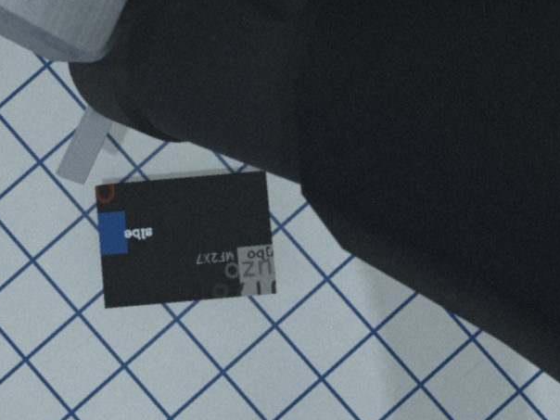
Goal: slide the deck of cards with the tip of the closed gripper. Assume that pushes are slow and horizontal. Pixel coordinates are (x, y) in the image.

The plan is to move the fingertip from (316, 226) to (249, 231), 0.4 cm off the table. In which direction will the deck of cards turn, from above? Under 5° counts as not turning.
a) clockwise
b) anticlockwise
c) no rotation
c
